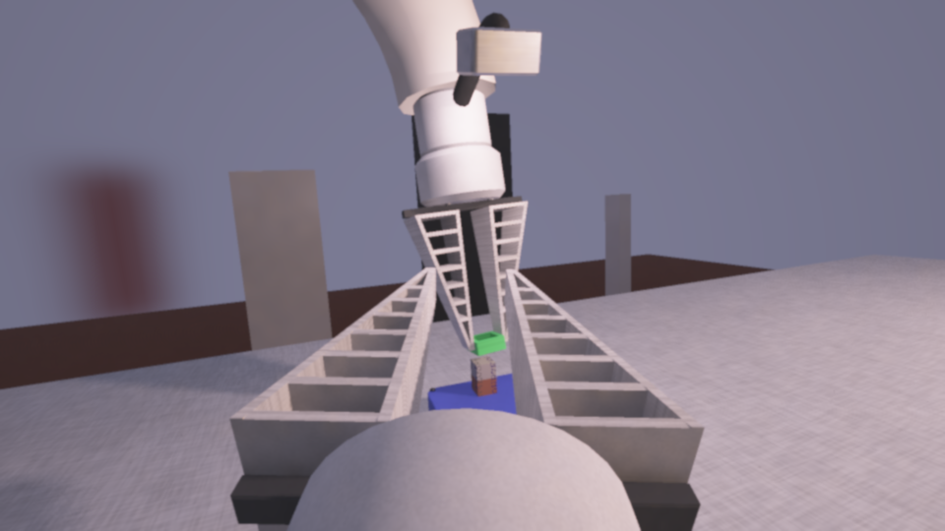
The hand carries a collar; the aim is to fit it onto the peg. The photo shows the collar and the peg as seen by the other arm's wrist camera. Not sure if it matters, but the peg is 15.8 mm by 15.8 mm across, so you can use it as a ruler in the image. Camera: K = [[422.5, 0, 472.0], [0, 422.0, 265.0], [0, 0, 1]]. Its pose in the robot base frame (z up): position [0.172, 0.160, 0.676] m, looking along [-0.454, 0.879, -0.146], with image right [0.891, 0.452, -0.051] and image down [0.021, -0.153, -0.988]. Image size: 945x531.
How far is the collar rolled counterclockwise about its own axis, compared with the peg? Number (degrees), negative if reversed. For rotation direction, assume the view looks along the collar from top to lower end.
4
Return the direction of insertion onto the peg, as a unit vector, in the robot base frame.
[0.00, 0.00, -1.00]
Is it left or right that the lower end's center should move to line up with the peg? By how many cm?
left, 0.33 cm
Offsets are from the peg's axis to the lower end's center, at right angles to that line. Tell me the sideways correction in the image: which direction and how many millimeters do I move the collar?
Left, 3.3 mm
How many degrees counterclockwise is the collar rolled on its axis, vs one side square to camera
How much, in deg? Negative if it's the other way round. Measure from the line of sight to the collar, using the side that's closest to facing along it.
21
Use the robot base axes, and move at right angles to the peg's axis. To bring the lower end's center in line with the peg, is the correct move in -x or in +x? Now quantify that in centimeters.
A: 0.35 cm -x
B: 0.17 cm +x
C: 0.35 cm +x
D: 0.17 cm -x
D
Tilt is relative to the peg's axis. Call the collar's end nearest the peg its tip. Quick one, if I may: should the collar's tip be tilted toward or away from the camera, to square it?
Away
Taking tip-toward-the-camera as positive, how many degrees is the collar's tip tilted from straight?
4 degrees
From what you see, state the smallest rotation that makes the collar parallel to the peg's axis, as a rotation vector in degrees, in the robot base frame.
[1, 7, 0]
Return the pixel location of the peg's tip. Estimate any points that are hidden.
(482, 360)
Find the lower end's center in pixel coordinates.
(486, 349)
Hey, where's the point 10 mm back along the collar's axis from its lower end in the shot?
(484, 337)
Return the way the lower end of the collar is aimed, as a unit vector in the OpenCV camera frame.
[0.15, 0.99, 0.07]
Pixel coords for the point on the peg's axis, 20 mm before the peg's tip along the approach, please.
(481, 336)
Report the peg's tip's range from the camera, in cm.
34.3 cm
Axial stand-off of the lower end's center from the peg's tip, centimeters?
0.81 cm
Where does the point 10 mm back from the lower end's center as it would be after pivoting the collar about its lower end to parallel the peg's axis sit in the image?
(485, 337)
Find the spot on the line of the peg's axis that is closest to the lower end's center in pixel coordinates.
(482, 350)
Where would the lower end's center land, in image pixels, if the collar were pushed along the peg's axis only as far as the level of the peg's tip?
(486, 359)
